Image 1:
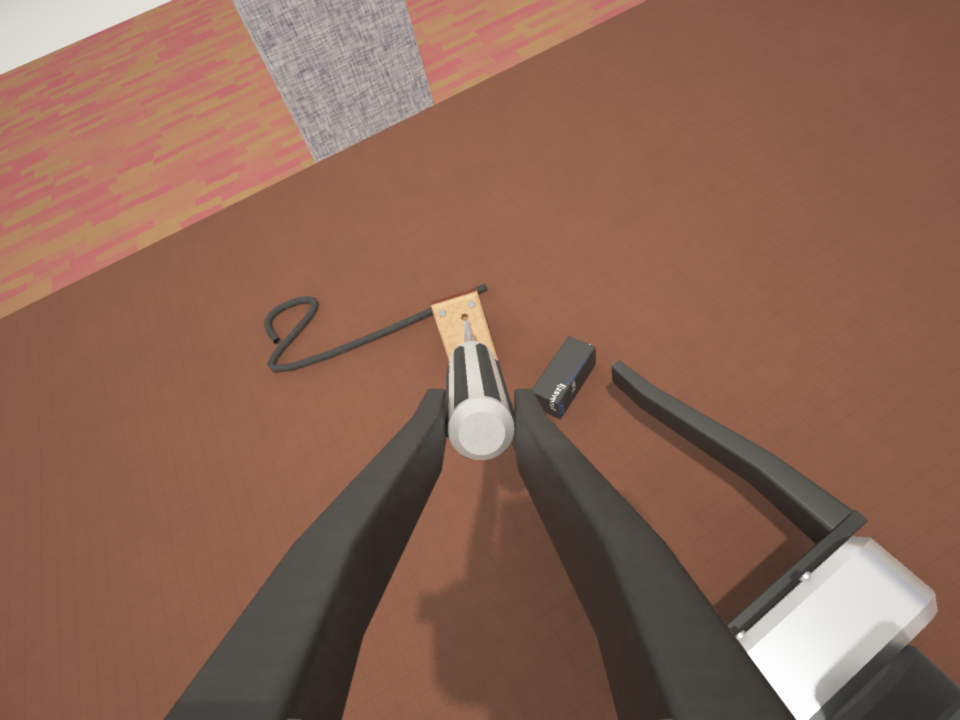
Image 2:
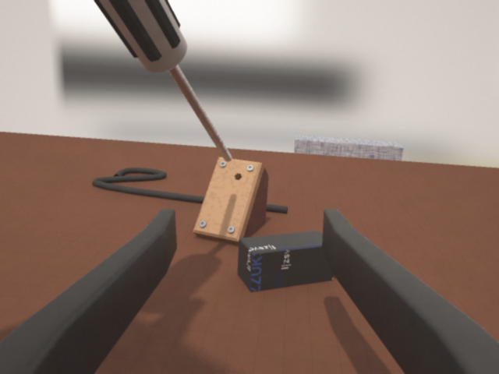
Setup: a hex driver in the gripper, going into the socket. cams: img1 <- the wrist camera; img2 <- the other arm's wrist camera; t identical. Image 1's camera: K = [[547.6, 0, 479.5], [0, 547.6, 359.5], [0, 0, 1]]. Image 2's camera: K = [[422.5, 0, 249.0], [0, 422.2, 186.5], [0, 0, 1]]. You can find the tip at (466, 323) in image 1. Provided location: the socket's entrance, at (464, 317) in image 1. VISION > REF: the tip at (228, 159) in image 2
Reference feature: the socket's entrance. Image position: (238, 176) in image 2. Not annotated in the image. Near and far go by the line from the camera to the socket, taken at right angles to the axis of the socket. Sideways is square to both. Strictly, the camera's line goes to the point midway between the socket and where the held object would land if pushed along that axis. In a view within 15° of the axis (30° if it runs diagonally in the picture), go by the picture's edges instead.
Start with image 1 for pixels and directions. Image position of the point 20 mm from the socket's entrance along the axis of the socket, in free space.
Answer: (465, 323)

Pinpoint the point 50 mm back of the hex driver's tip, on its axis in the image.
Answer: (469, 344)

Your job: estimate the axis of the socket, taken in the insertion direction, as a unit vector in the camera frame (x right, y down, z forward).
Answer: [-0.05, -0.26, 0.96]

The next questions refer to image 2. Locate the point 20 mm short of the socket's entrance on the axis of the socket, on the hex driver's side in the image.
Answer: (228, 160)

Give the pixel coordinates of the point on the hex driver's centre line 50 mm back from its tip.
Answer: (196, 106)

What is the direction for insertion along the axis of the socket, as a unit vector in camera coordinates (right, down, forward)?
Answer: [0.25, 0.43, 0.87]

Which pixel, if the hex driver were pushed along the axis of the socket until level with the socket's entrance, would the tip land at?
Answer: (239, 176)

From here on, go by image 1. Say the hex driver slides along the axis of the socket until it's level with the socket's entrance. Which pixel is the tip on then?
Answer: (465, 316)

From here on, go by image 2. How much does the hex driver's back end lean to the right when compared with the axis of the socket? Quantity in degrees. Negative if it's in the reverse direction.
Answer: 0

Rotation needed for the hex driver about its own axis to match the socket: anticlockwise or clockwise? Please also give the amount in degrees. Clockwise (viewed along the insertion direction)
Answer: Unclear from this view: probably between 5° clockwise and 27° anticlockwise. A closer look or another angle would help.

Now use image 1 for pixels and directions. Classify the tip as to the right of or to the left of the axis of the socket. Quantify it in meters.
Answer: right, 0.001 m

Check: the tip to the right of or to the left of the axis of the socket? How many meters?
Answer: right, 0.001 m
